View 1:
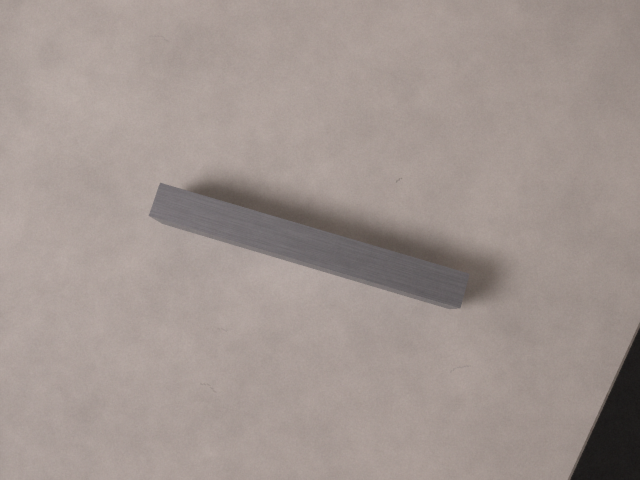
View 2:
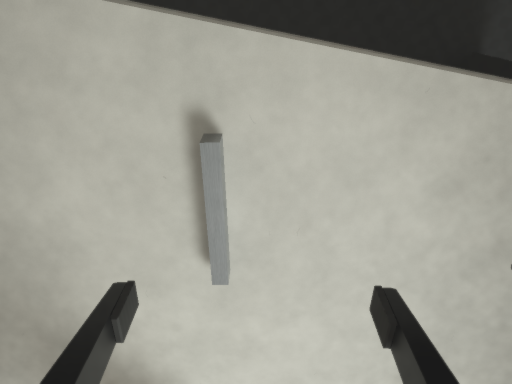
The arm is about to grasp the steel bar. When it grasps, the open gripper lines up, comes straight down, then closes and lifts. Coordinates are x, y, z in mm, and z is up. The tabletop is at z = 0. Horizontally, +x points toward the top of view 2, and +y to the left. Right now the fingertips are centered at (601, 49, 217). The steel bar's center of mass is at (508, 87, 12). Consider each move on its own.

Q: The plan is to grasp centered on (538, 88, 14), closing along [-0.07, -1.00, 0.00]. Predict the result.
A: It's held firmly, and lifts cleanly.

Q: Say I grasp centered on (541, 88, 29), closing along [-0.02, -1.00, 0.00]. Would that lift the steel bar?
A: No

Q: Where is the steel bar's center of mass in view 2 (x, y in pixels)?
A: (216, 214)

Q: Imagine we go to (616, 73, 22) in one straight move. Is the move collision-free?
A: Yes

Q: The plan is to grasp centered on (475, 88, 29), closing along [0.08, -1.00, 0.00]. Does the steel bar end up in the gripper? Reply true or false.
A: false

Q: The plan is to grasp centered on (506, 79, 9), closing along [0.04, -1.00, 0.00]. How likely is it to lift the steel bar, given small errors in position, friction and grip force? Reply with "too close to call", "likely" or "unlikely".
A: likely

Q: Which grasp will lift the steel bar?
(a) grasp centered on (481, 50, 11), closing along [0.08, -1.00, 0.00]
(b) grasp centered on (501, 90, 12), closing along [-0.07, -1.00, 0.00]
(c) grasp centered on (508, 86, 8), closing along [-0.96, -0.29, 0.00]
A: (b)
